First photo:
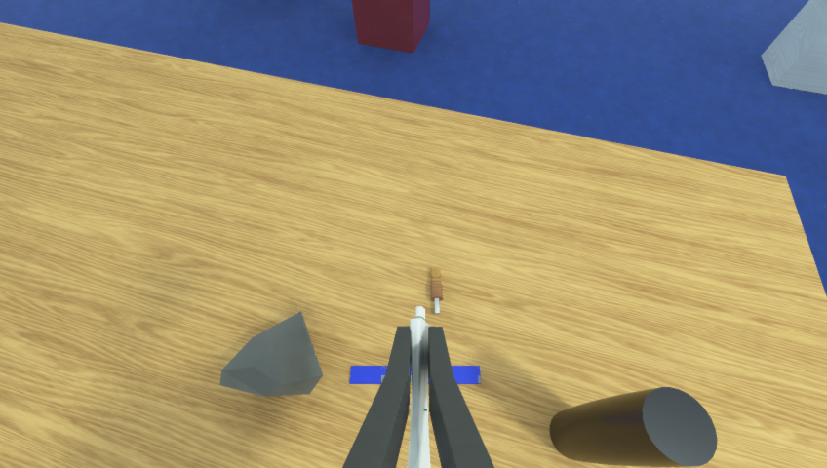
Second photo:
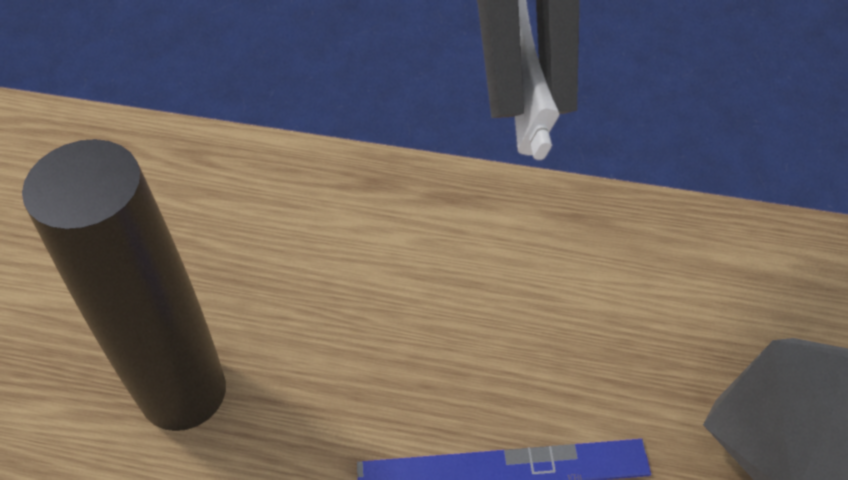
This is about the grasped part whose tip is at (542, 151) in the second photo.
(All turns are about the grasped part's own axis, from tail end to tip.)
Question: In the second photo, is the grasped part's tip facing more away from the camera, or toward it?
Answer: Toward
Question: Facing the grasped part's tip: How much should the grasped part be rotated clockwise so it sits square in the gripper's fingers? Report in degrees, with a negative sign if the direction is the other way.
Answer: -19
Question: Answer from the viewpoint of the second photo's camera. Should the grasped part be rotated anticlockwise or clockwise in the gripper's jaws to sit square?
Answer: Anticlockwise
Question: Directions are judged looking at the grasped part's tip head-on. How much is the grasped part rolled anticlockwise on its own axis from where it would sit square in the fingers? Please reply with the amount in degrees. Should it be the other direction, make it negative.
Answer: -19
